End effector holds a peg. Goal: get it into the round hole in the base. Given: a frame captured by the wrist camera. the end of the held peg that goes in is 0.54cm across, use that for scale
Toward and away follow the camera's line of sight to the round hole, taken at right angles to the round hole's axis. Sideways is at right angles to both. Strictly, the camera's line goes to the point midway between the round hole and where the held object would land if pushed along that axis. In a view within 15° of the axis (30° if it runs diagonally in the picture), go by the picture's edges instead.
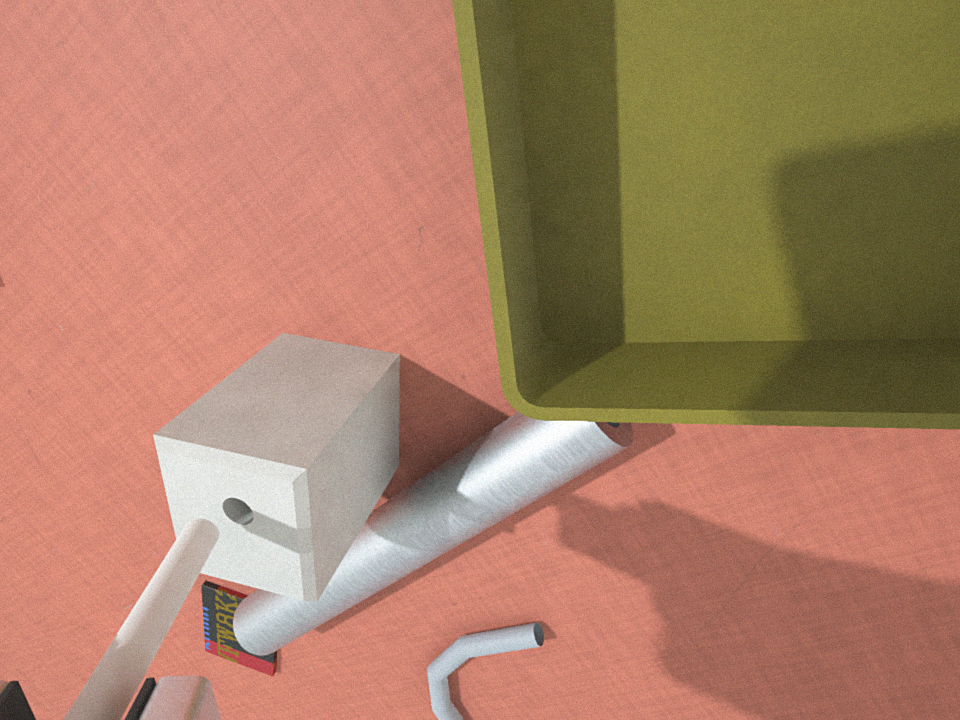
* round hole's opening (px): (238, 511)
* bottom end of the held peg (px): (202, 532)
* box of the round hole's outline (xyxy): [222, 497, 253, 524]
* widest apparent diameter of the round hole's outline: 35 px
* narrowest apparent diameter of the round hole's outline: 22 px
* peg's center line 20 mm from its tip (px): (141, 636)
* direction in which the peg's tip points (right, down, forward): [-0.02, -0.42, 0.91]
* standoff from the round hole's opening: 6 mm
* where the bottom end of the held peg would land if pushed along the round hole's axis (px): (225, 506)

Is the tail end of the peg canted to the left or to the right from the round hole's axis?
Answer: right

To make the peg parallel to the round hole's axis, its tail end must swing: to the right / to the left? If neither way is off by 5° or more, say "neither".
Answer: left

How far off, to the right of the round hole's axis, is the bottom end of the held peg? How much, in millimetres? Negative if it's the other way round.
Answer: -2

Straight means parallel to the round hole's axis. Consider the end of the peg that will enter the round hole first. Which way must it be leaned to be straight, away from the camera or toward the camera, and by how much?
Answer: Toward the camera, 12.0°

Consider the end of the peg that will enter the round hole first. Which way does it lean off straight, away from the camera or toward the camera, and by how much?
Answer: Away from the camera, 12.0°
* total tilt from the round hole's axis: 15.3°
